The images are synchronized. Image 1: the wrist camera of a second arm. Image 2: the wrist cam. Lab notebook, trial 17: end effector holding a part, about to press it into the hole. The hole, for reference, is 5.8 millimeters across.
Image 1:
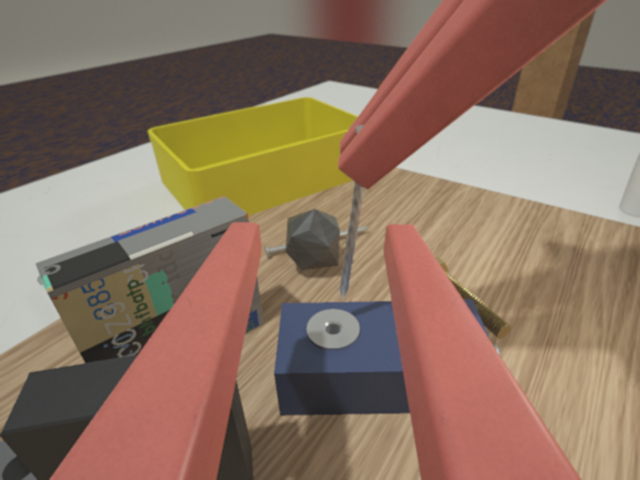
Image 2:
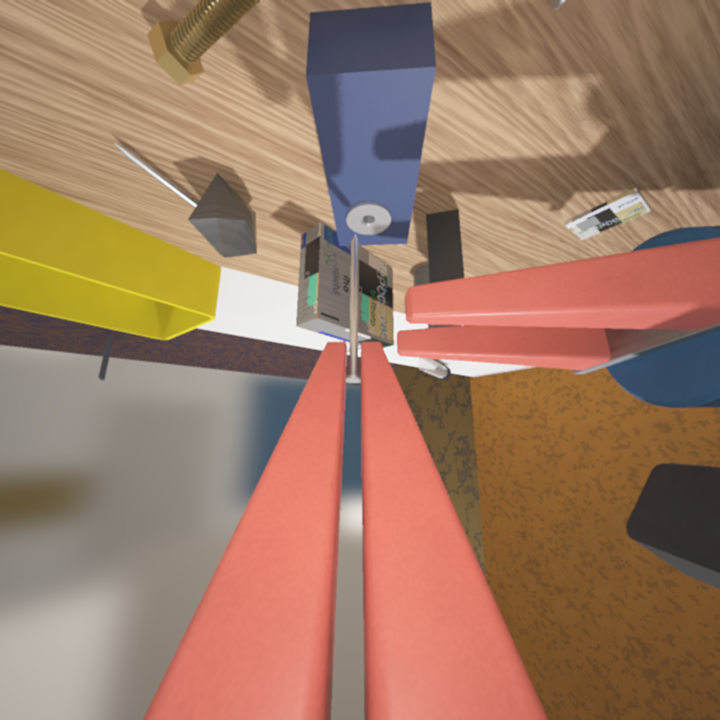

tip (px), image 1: (342, 298)
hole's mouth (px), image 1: (333, 327)
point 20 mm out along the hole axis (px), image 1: (332, 287)
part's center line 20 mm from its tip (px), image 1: (348, 256)
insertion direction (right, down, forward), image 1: [0.02, 0.82, 0.57]
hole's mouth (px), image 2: (368, 220)
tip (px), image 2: (355, 234)
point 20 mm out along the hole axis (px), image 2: (368, 260)
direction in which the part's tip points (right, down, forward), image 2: [0.01, -0.94, 0.35]
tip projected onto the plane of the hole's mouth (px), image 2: (355, 215)
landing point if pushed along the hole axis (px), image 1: (342, 316)

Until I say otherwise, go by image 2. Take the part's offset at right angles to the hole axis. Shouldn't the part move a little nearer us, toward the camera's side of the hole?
No

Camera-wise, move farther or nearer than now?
Farther

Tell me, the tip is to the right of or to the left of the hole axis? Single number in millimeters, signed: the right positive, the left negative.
-6

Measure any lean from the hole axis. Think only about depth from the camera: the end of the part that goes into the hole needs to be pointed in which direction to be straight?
Toward the camera
